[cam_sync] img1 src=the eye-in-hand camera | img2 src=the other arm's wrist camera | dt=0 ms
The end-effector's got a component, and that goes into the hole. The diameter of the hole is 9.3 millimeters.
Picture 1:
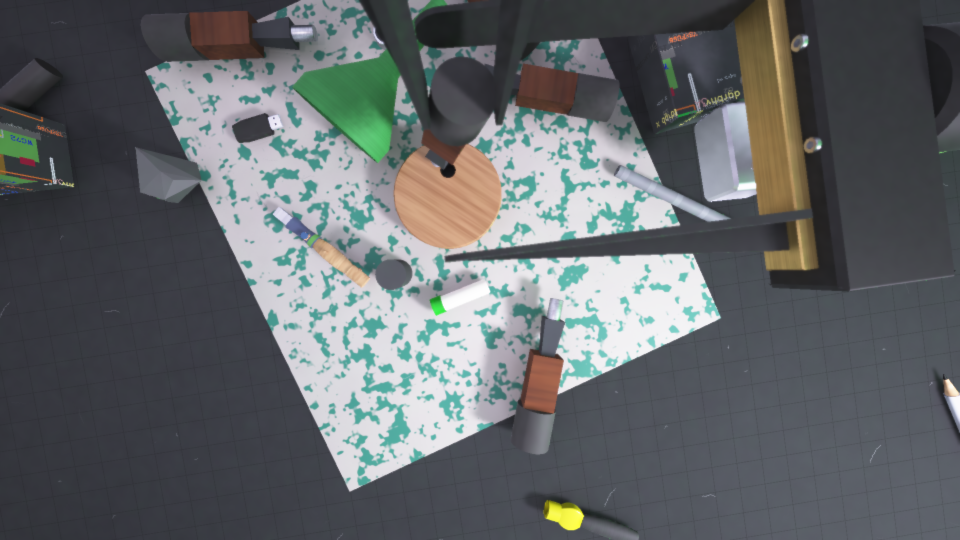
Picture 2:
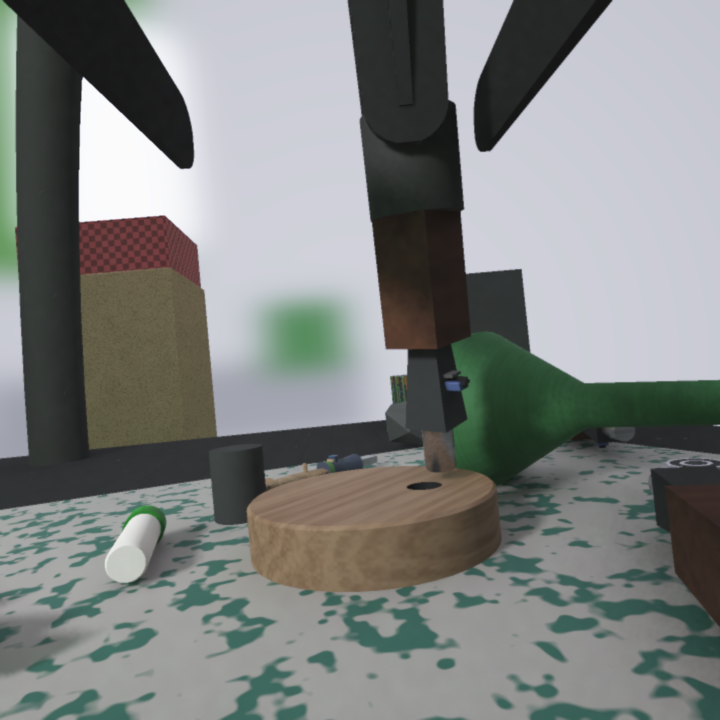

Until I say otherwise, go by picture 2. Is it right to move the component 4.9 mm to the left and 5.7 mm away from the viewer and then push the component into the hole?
No. That move goes the wrong way. Tilt the component's back end 11° away from the viewer, pivoting on its tip. Move the component 4.9 mm to the left and 5.7 mm toward the viewer. Then guide it straight in.
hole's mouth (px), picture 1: (447, 170)
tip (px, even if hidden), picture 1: (437, 160)
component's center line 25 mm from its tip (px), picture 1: (442, 147)
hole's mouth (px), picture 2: (424, 485)
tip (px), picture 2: (440, 466)
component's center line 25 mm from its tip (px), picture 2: (432, 377)
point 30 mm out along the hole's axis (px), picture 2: (412, 372)
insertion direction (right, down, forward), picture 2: [0.10, 0.99, -0.03]
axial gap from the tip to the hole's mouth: 3.5 mm
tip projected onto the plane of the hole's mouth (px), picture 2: (442, 479)
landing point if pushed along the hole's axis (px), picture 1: (438, 161)

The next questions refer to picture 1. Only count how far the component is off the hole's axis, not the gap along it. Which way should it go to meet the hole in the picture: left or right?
Right

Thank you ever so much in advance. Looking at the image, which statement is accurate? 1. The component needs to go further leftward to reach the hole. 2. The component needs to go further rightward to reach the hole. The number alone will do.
2
